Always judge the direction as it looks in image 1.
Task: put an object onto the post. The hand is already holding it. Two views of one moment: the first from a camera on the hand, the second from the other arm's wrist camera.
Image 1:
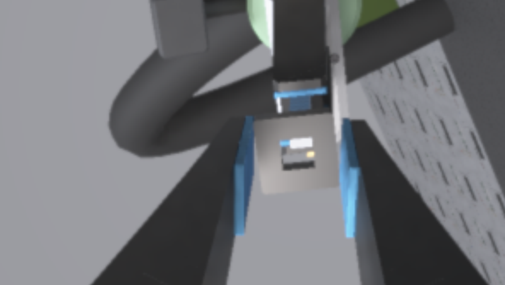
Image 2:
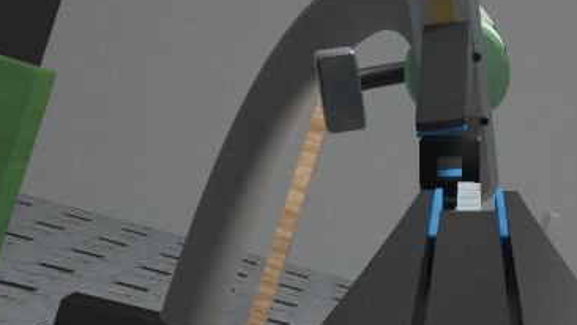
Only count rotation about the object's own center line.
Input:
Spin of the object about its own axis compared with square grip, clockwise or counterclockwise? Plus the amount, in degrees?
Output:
7° counterclockwise
